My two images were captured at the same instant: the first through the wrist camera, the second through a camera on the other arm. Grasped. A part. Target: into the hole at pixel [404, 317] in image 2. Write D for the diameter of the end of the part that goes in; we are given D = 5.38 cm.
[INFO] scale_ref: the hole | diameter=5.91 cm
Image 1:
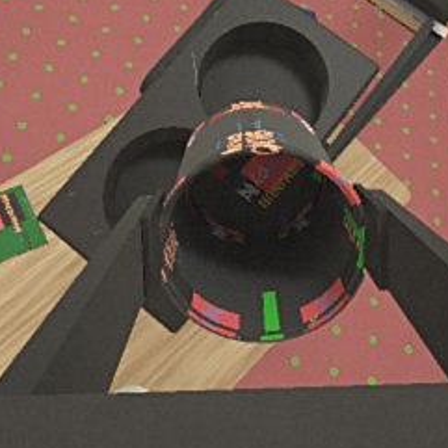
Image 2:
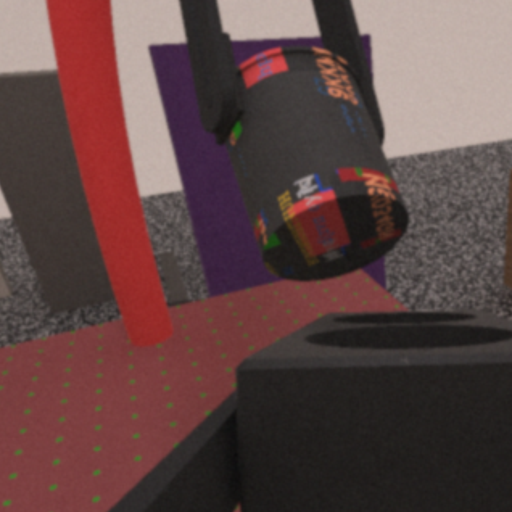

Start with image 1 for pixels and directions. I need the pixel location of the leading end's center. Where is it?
(253, 170)
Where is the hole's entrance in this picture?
(172, 193)
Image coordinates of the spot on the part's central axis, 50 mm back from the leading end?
(260, 228)
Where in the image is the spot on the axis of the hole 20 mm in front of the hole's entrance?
(167, 186)
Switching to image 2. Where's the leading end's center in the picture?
(338, 242)
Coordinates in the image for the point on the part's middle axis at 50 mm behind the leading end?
(300, 136)
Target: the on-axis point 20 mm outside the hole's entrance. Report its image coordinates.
(402, 268)
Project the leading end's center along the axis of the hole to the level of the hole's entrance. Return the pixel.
(340, 324)
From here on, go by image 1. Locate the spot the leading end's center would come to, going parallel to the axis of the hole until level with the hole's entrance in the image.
(251, 182)
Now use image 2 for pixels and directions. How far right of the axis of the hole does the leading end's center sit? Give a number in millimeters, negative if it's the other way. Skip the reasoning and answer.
-24.2
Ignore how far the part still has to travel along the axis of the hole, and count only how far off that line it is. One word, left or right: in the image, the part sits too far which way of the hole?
left
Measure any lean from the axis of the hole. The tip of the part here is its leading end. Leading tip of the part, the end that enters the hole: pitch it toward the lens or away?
Away
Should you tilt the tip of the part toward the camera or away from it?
away
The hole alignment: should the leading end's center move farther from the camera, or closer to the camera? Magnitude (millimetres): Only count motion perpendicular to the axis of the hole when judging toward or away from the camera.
farther, 24.0 mm
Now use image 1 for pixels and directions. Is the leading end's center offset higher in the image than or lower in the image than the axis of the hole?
higher
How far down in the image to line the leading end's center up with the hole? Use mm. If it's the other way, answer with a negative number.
5.0
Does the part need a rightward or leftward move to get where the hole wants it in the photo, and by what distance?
Leftward, 33.7 mm
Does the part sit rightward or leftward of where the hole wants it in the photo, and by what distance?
Rightward, 33.7 mm
